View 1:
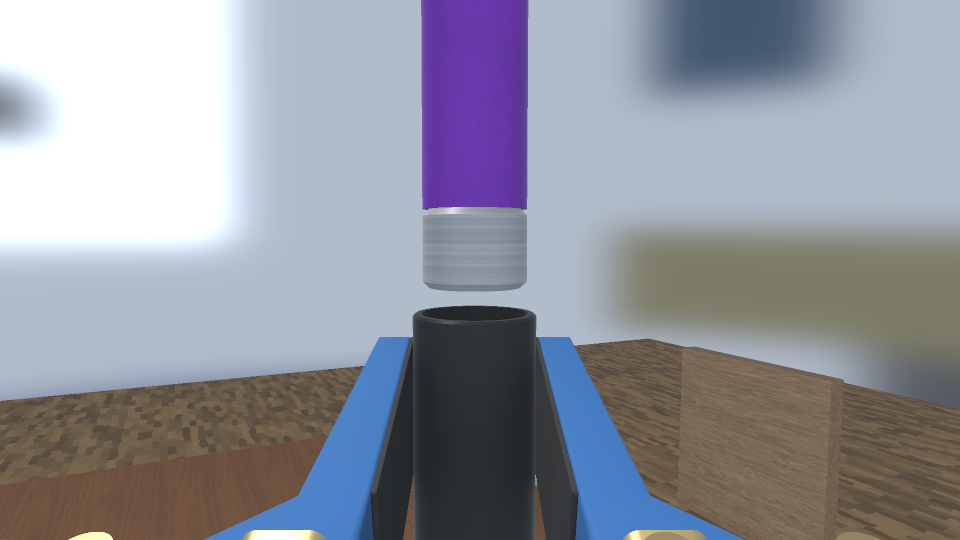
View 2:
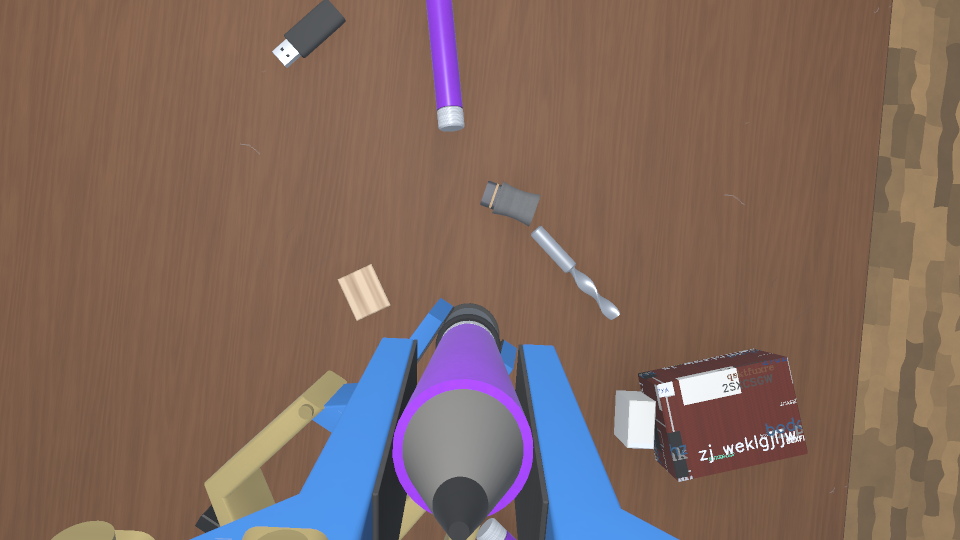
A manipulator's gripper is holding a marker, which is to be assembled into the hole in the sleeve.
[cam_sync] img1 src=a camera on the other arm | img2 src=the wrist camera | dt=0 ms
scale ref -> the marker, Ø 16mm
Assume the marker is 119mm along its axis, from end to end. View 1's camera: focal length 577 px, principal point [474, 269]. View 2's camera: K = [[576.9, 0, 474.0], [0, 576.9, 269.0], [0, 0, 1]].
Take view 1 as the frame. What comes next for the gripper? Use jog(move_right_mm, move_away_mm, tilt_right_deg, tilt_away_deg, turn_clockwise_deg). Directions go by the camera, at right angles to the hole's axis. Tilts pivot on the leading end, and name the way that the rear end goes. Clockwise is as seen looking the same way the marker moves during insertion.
jog(0.0, 0.1, 0, 0, 0)
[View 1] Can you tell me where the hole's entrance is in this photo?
[474, 312]
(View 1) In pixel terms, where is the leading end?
[474, 287]
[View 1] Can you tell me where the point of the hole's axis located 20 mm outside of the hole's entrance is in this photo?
[474, 182]
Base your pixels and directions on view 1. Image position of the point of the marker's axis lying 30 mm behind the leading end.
[474, 88]
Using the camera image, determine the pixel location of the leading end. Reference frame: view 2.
[467, 348]
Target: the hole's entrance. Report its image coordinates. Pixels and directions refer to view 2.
[468, 346]
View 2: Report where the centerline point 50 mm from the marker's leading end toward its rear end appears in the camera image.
[466, 378]
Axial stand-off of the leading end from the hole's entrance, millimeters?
4.0 mm
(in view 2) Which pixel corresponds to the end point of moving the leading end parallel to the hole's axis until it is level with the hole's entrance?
[467, 347]
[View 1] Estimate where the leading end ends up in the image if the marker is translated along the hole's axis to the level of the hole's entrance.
[474, 312]
